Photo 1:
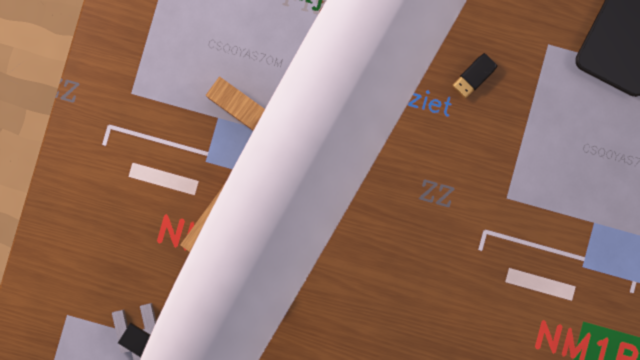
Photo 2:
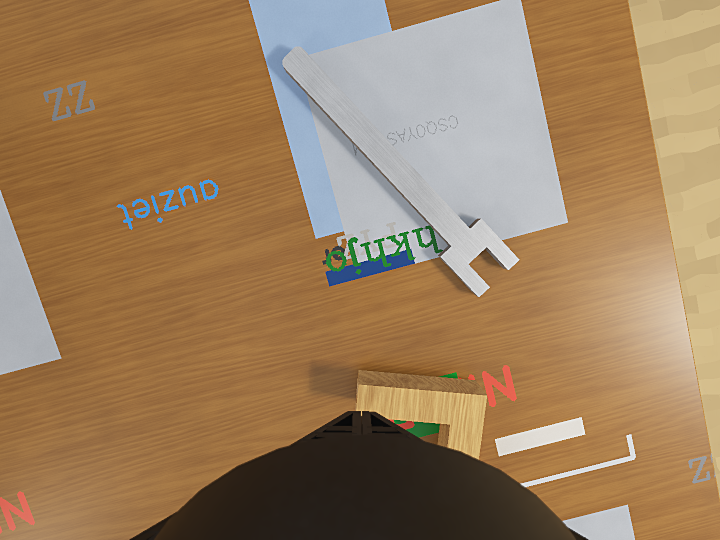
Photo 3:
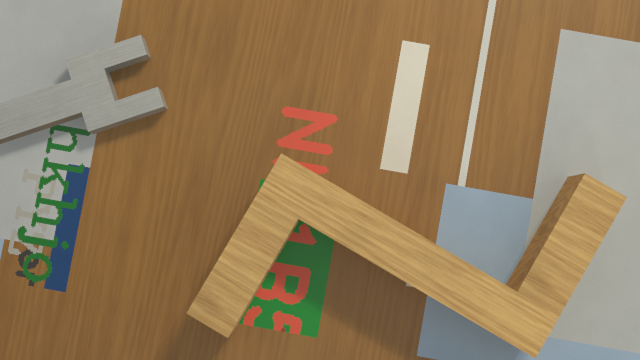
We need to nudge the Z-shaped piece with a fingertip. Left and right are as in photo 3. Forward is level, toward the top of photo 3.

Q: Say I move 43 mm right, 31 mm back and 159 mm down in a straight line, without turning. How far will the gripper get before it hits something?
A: About 156 mm
